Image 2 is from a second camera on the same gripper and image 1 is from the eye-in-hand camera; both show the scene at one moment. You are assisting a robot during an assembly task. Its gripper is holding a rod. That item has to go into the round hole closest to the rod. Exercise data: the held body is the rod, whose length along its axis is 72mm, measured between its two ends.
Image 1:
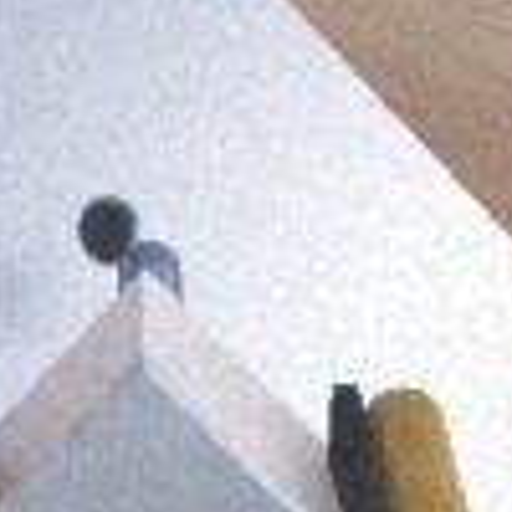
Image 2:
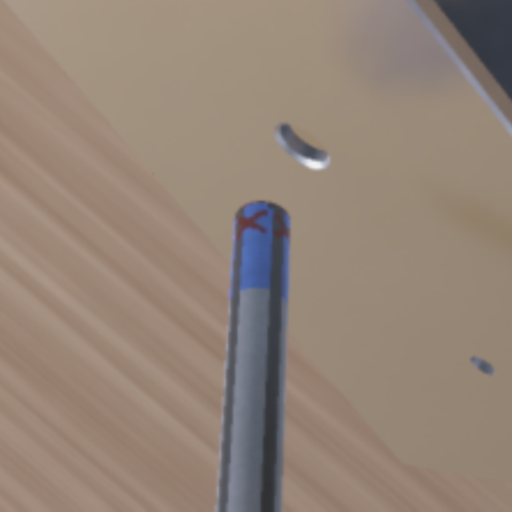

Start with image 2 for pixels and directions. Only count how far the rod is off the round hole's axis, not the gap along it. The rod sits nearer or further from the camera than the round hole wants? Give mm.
Nearer, 5 mm.
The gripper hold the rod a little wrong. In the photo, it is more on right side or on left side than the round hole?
Right side
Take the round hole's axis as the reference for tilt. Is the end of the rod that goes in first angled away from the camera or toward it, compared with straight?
away
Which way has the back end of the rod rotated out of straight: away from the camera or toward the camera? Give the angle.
Toward the camera, 23°
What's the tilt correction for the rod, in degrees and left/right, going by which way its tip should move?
23° right
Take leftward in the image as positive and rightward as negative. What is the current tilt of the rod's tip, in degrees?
23°
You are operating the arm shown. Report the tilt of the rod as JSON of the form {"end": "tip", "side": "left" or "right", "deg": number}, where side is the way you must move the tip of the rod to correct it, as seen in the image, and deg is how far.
{"end": "tip", "side": "right", "deg": 23}
